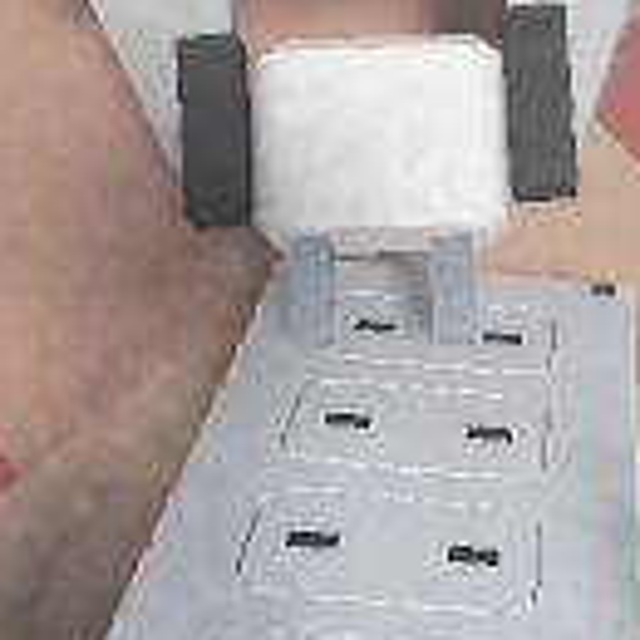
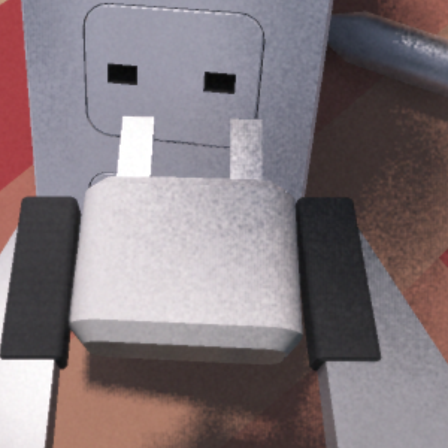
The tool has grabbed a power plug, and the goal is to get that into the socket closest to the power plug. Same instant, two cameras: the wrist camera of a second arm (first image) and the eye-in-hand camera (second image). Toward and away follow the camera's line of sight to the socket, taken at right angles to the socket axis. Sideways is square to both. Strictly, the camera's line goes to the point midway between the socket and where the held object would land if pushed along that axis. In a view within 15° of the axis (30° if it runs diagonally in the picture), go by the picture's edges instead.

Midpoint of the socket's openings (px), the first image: (418, 427)
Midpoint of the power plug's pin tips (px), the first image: (382, 343)
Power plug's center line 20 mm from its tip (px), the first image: (381, 217)
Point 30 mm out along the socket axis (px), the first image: (432, 240)
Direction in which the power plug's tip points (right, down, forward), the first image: [0.01, 0.99, -0.11]
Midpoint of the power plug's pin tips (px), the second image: (192, 121)
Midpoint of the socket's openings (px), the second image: (170, 78)
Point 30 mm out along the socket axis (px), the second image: (141, 135)
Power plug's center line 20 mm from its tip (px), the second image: (189, 210)
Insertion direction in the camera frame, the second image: [0.18, -0.42, 0.89]
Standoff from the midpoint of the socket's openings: 11.3 mm
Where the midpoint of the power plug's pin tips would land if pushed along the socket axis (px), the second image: (199, 100)
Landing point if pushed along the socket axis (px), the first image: (378, 411)
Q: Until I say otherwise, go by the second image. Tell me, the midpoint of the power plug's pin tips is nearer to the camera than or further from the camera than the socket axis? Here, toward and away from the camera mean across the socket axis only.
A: Further
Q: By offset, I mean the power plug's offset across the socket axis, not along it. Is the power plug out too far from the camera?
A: Yes
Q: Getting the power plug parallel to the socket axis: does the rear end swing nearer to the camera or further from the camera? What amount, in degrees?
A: 31° nearer
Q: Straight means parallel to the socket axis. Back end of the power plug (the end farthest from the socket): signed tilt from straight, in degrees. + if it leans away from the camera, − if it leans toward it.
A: 31°
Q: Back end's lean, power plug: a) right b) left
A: a
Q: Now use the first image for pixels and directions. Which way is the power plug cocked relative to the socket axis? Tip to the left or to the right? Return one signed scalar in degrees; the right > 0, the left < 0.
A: 4
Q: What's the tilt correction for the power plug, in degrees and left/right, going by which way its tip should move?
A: 4° left
